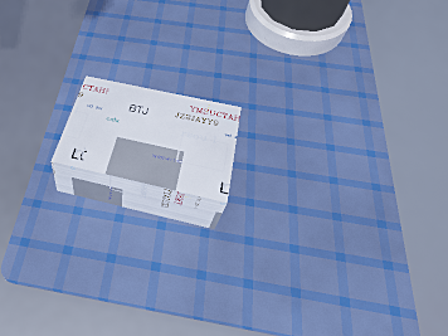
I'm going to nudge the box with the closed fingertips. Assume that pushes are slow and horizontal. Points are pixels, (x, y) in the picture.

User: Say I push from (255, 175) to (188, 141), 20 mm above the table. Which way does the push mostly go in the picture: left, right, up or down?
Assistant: left

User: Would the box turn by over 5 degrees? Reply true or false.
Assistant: true
